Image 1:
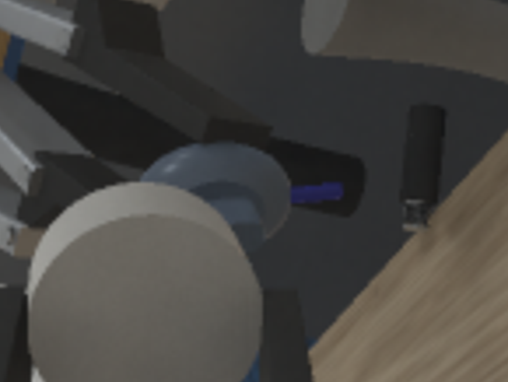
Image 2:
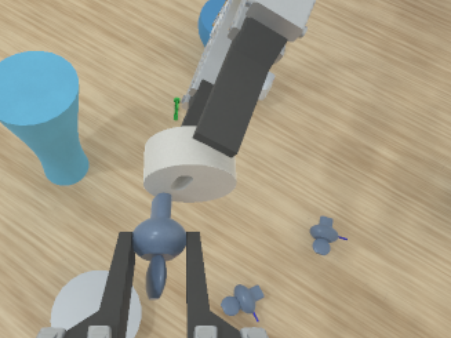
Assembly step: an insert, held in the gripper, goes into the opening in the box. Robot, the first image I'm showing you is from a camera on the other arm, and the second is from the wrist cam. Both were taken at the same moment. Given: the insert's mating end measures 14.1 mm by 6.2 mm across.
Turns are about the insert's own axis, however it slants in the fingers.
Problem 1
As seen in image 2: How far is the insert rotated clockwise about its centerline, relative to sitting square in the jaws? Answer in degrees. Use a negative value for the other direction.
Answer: 22
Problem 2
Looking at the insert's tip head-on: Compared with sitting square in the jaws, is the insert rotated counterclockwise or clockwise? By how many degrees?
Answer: counterclockwise, 22°
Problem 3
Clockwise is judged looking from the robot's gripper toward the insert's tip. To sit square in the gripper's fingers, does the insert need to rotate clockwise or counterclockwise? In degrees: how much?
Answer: counterclockwise, 22°
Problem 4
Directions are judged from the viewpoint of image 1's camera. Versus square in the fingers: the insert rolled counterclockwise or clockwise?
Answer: counterclockwise
